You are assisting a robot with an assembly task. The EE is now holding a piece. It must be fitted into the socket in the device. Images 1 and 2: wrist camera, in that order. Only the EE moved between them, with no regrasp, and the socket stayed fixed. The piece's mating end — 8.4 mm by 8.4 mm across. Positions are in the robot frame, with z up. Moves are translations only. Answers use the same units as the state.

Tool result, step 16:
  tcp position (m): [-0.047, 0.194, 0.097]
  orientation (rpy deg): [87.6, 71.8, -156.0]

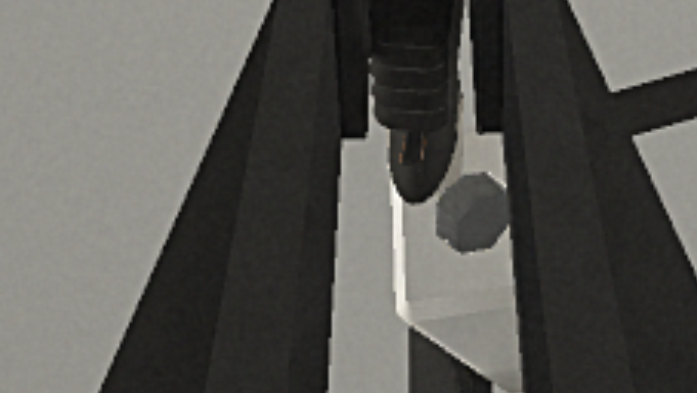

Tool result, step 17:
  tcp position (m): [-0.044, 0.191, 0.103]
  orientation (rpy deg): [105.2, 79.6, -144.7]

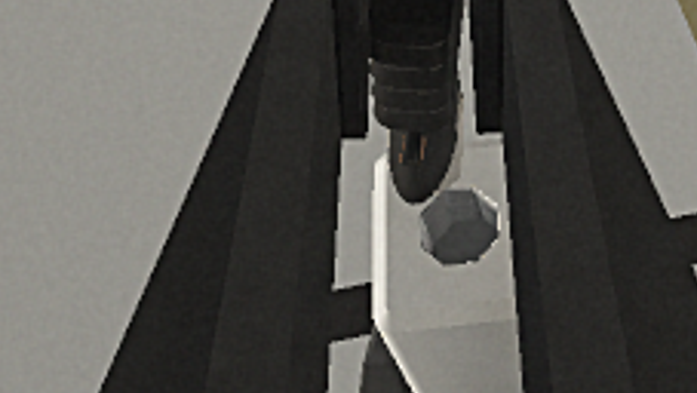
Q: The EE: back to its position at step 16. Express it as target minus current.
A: [-0.003, 0.003, -0.006]
